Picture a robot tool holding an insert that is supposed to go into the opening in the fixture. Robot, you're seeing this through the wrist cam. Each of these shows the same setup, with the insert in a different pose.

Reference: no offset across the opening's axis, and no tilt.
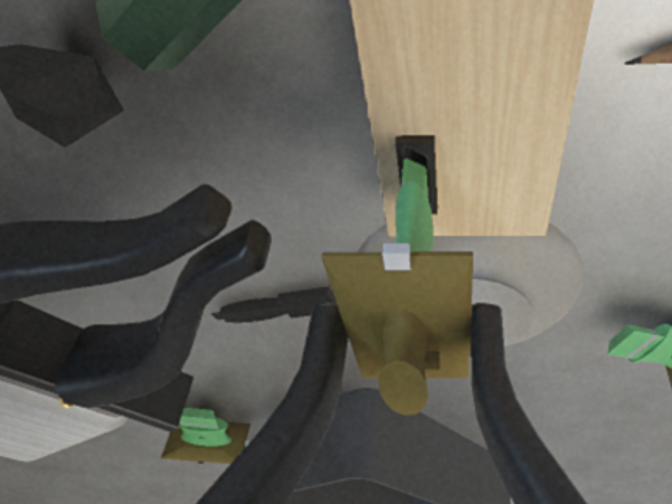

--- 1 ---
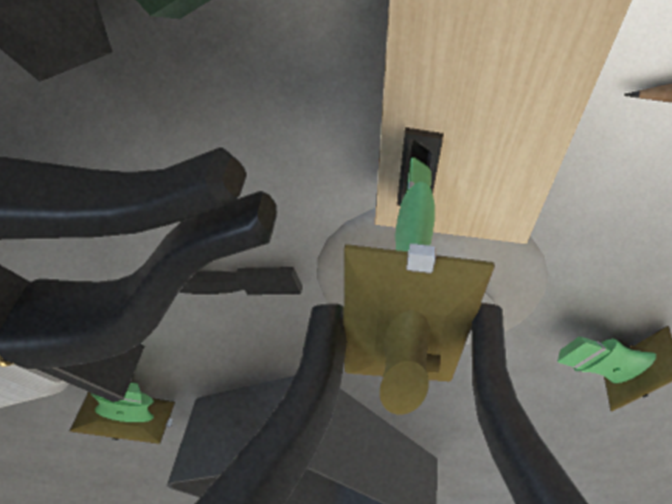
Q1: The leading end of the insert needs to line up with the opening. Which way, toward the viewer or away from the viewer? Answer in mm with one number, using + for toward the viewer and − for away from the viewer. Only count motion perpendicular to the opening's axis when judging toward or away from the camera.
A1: 0
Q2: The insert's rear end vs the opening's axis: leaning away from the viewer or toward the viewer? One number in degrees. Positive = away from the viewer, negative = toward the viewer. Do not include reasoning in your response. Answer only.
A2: 0

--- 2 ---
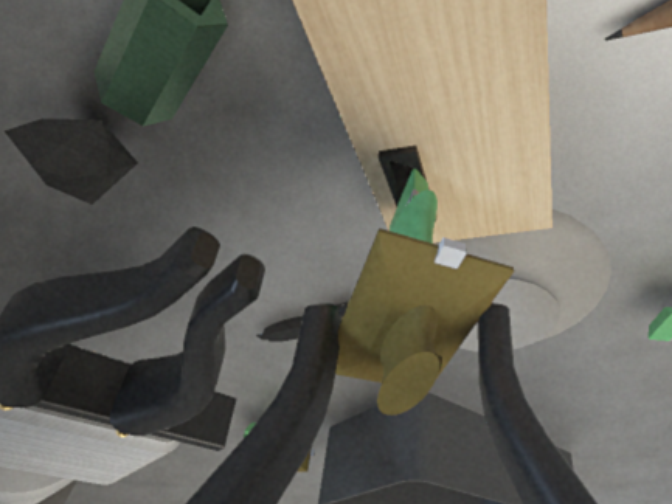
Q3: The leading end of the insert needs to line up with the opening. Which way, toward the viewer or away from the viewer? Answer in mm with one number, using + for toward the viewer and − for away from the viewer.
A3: 2
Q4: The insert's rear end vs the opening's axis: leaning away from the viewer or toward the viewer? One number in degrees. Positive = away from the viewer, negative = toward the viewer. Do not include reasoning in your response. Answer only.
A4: -7

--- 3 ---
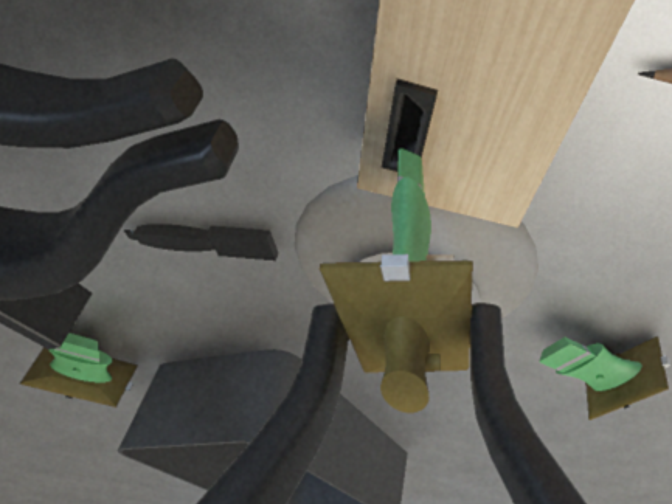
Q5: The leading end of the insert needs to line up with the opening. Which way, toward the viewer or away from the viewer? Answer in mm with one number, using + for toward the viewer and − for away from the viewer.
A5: 10
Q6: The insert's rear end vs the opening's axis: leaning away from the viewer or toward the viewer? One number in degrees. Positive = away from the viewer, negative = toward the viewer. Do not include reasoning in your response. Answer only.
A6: 4

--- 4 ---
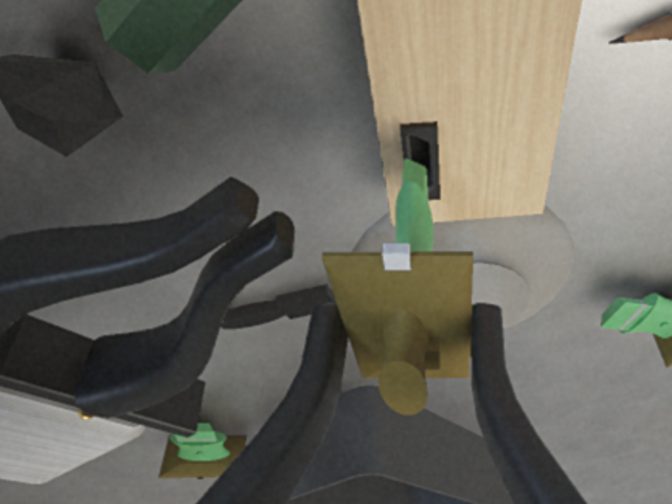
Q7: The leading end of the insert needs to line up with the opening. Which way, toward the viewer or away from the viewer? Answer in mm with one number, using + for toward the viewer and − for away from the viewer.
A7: -1
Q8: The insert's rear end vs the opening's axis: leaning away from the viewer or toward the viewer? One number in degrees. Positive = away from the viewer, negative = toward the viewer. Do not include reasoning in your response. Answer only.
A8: 0

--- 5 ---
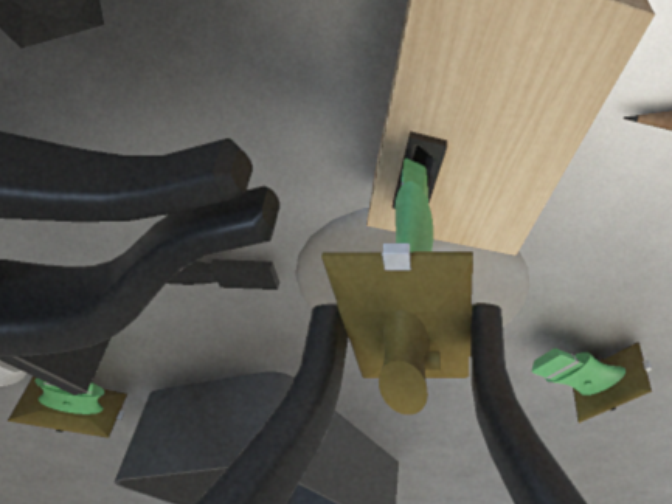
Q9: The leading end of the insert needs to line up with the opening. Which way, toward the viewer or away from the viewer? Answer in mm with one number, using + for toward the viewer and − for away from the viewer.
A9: 0
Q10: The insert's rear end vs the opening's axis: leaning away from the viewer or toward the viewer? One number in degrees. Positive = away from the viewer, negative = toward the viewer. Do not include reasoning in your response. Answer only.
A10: 0

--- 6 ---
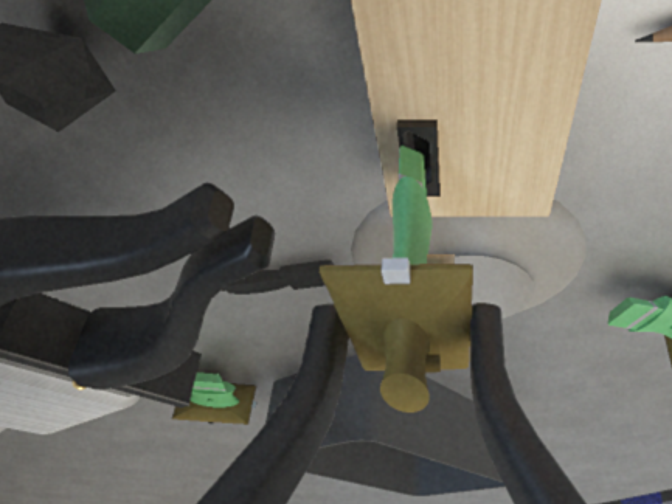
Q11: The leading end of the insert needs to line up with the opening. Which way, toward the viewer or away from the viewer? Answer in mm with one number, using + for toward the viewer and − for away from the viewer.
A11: -1
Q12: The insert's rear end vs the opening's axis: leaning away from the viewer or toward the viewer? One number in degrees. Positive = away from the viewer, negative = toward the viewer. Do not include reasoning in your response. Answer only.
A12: 1

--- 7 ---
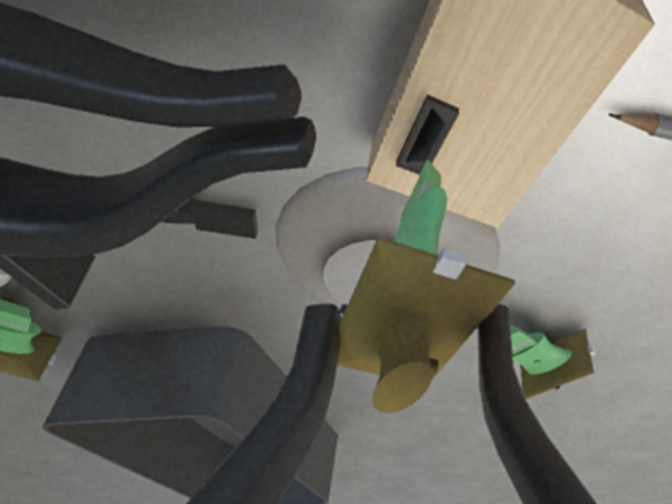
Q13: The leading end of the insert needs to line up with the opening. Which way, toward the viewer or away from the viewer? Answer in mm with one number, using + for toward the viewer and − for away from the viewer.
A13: 0
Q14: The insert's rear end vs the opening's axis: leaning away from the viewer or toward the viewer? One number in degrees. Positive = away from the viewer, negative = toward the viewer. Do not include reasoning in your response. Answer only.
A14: -1
